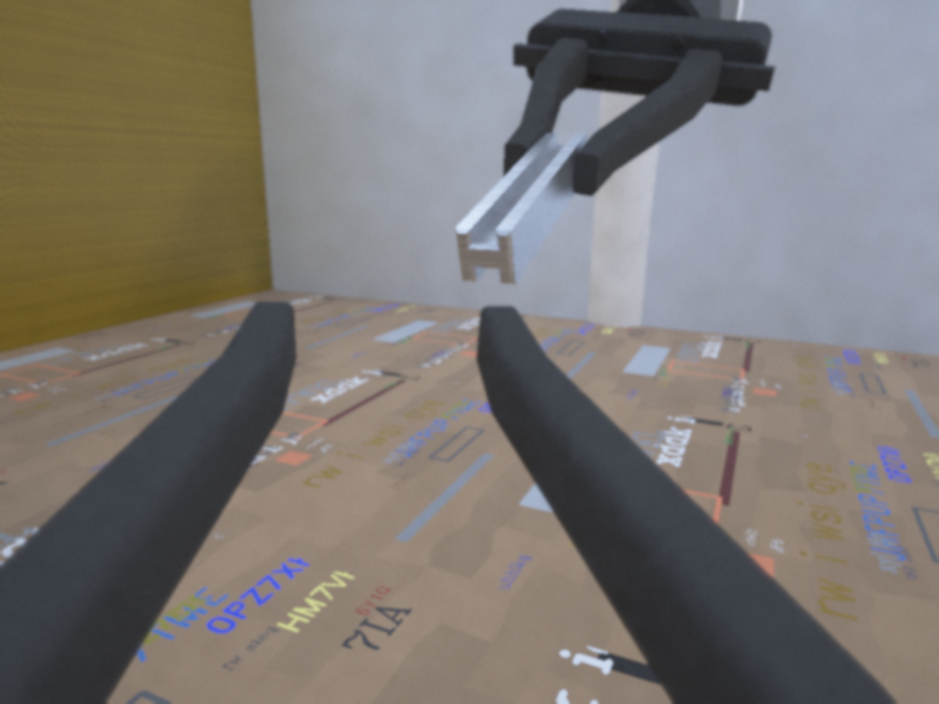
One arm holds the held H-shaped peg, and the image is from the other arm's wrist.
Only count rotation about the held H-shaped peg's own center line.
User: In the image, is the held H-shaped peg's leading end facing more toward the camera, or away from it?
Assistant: toward

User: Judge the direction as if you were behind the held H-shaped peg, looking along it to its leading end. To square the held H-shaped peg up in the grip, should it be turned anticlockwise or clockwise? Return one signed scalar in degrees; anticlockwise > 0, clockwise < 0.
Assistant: 7
